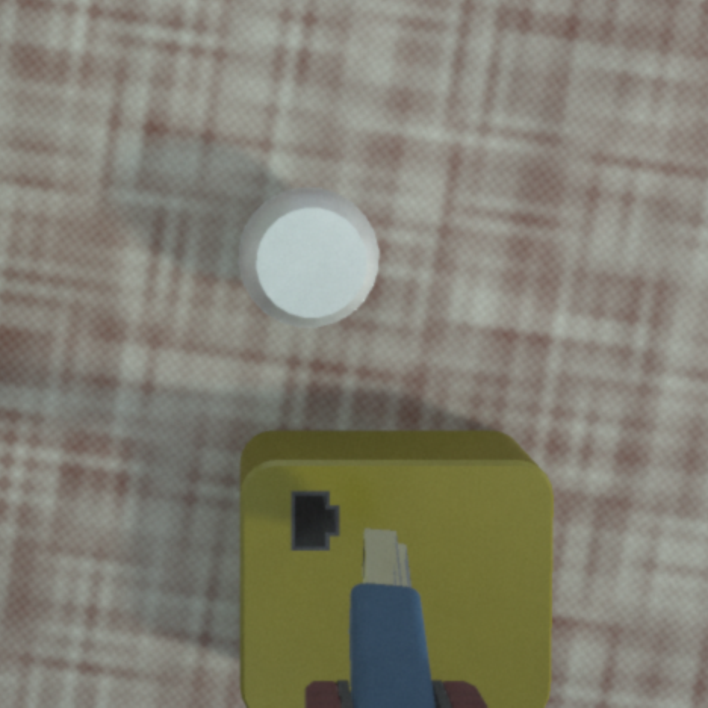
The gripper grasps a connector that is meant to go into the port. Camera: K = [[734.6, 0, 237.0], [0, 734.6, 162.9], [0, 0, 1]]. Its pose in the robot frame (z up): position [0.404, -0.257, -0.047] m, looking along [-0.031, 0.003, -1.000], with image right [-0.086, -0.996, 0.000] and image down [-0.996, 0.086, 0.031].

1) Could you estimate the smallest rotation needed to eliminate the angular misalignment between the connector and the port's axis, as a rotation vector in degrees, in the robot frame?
[8, 15, 0]
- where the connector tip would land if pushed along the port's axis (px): (369,523)
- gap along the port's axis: 11.1 mm
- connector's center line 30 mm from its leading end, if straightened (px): (412,647)
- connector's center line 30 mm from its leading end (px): (390,688)
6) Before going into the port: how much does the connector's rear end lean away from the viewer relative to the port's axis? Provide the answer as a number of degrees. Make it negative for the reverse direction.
+14
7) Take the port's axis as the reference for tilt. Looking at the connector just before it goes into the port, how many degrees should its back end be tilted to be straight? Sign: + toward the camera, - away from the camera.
+14°
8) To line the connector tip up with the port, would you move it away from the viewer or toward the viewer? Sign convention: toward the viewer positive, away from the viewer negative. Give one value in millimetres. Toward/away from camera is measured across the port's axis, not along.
+4.1
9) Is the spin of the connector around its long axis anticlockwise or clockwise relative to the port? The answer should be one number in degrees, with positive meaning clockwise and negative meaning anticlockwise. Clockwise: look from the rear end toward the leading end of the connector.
0
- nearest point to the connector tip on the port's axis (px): (315,547)
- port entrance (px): (310,520)
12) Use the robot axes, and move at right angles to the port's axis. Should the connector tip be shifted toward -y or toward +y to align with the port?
+y
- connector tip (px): (379,550)
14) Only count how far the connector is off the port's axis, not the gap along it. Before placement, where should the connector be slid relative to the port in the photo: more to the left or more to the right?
It should be slid more to the left.
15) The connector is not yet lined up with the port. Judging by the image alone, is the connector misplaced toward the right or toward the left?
Toward the right
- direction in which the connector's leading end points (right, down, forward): [0.12, -0.30, 0.95]
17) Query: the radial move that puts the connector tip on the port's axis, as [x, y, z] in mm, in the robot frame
[1.8, 13.5, 0.0]
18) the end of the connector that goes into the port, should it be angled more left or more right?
left
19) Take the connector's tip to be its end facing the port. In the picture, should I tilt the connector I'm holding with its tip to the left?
Yes
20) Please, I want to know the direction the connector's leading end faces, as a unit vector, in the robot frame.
[0.26, -0.14, -0.96]
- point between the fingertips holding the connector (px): (388,693)
